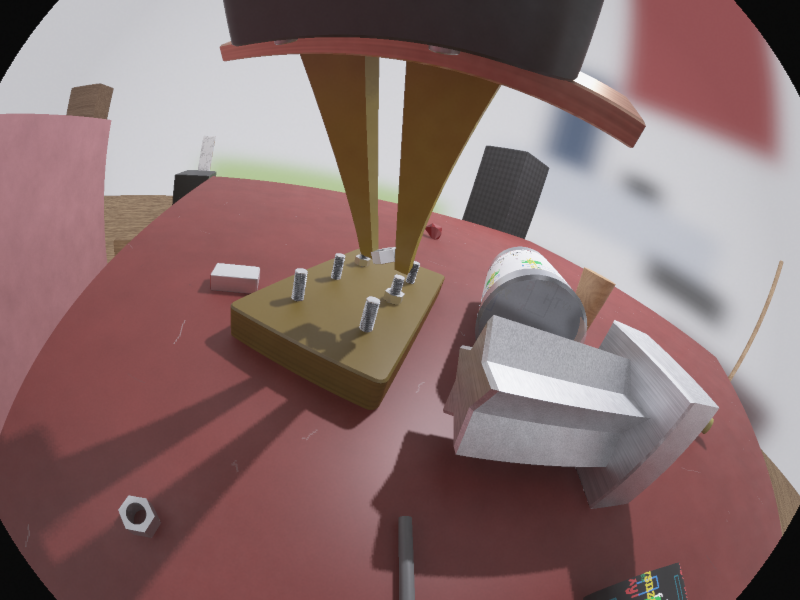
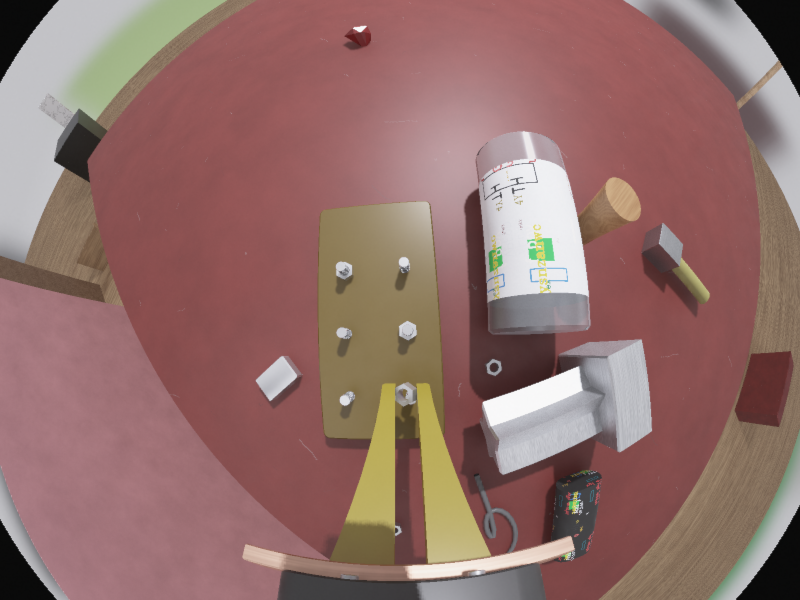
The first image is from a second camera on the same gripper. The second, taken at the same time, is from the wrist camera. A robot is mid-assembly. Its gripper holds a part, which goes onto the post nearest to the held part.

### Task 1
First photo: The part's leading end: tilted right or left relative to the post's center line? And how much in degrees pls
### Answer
Right, 25 degrees

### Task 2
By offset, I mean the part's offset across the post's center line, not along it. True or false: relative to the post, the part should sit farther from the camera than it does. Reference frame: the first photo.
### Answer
False
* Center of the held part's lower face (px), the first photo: (386, 261)
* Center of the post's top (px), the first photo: (373, 299)
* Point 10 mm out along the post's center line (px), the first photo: (379, 277)
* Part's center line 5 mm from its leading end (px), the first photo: (384, 249)
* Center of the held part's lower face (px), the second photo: (408, 393)
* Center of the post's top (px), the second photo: (410, 399)
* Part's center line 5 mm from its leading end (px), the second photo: (403, 395)
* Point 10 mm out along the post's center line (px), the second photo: (410, 403)
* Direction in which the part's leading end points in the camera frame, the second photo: [0.50, 0.10, 0.86]
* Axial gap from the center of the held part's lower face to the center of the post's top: 15.2 mm
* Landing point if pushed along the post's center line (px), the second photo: (408, 388)
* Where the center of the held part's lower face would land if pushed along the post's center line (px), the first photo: (377, 294)
